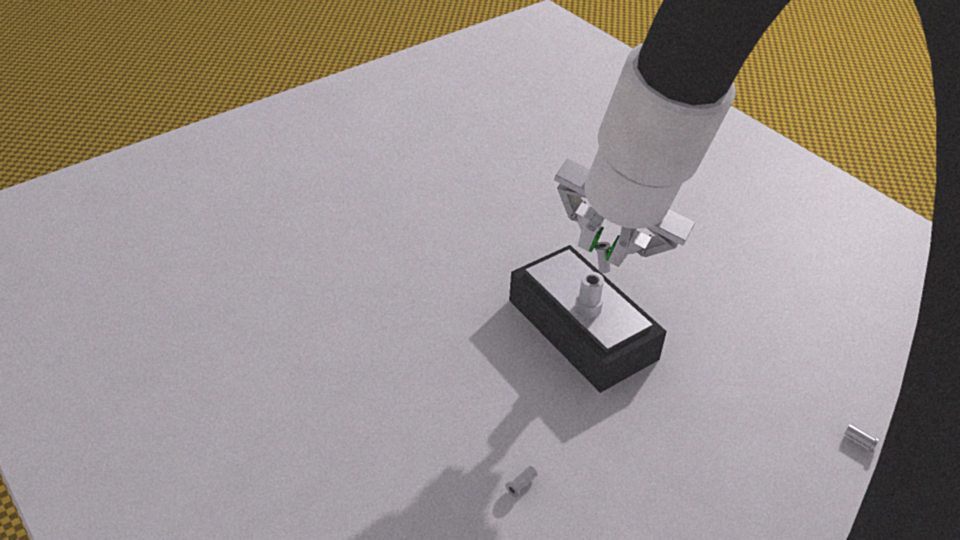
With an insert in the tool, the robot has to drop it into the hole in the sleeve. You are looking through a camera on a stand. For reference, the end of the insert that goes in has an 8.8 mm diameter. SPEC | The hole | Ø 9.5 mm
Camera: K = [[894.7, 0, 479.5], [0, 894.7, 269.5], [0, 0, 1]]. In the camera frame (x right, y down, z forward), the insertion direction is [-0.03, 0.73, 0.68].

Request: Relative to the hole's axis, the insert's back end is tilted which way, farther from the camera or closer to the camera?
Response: farther
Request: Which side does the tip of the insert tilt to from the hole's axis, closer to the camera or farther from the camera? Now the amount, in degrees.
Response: closer, 7°
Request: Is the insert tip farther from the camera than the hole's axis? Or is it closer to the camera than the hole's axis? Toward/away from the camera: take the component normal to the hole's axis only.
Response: farther
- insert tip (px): (604, 270)
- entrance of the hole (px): (592, 279)
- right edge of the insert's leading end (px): (610, 270)
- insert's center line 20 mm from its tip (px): (602, 247)
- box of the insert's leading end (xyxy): [598, 266, 610, 273]
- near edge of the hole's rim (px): (591, 283)
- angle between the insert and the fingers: 26°
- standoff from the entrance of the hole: 7 mm
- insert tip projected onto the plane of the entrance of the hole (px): (603, 277)
